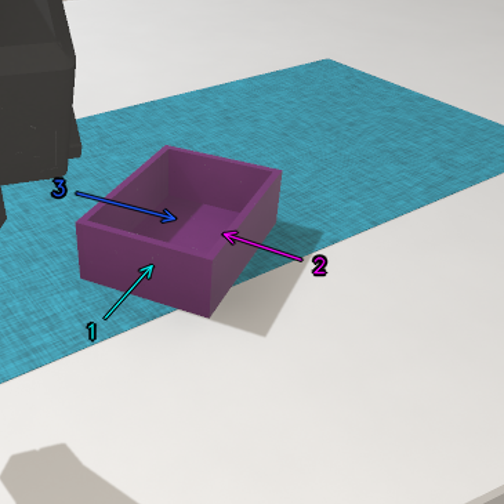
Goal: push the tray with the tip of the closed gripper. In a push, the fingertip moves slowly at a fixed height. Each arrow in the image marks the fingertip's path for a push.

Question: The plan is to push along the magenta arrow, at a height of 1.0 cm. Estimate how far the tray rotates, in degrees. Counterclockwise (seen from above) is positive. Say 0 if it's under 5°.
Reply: 10
